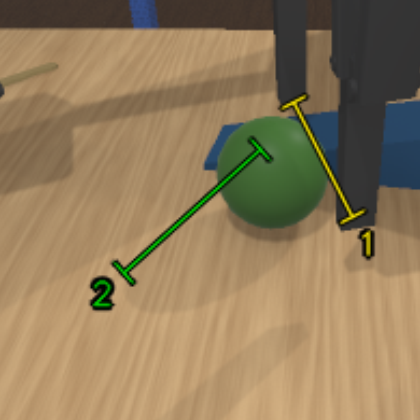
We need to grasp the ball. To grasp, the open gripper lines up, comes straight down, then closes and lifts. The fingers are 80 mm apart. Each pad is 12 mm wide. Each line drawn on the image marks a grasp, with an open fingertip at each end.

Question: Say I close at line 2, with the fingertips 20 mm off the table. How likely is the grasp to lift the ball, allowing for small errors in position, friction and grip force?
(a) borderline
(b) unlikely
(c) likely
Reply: b
